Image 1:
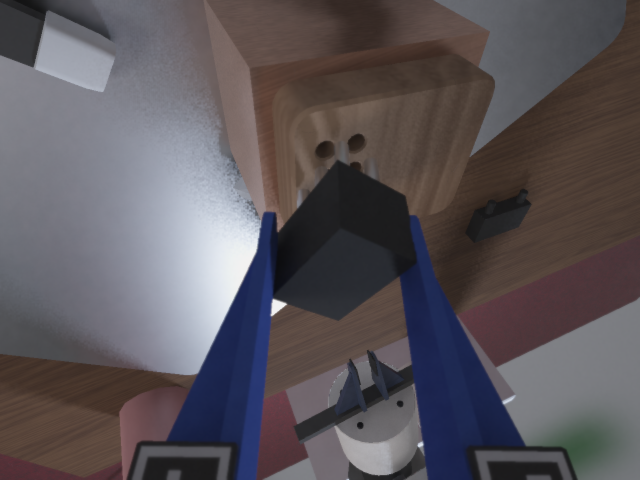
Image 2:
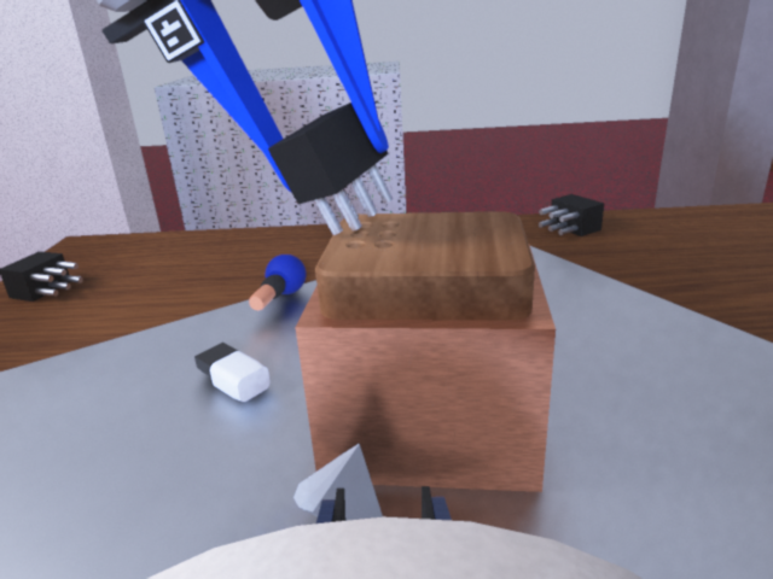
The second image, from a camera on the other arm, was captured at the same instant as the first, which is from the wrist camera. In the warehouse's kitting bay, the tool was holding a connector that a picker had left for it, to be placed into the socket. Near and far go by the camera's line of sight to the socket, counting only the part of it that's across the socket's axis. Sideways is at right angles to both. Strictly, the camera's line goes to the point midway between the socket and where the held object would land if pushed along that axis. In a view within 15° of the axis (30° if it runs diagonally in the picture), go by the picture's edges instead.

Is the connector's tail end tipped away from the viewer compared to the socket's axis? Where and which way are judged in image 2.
Yes
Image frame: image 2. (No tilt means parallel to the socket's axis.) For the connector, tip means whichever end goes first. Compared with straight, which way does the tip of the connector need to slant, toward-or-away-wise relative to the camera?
Away from the camera
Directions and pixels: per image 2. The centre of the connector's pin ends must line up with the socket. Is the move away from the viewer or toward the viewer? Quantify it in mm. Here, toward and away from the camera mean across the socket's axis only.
4.9 mm toward
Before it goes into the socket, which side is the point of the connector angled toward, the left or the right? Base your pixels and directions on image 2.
It's angled toward the right.
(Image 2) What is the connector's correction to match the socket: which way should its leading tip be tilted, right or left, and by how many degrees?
Left, 23 degrees
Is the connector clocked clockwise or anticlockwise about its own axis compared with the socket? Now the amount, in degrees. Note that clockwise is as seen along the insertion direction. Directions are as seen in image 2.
31 deg clockwise
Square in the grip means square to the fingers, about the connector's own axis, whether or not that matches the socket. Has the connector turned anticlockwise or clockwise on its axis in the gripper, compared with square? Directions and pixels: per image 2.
Clockwise
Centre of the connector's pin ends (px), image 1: [336, 178]
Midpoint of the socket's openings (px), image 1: [339, 174]
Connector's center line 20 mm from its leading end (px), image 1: [337, 219]
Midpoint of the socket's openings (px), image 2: [373, 234]
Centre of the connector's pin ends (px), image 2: [363, 216]
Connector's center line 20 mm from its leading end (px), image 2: [342, 175]
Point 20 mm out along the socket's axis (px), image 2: [370, 189]
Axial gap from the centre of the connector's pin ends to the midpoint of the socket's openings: 6.8 mm
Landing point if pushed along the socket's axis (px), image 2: [364, 230]
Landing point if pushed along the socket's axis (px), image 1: [328, 167]
